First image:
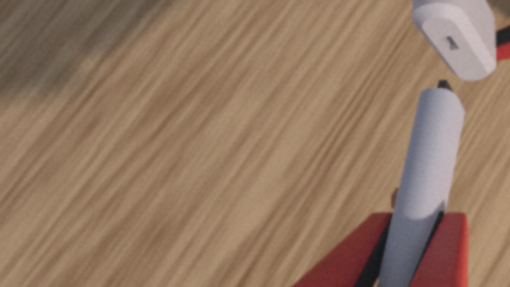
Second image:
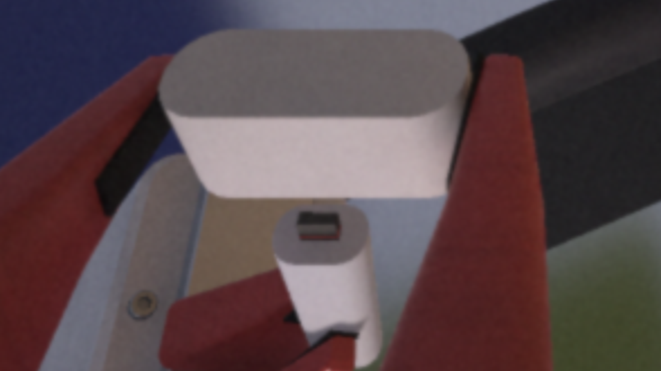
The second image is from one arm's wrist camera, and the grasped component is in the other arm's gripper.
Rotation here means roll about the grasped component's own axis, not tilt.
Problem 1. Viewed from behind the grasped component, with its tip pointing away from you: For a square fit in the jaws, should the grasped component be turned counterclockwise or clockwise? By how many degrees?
Clockwise, 5°
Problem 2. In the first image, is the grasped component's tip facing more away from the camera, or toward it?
Away
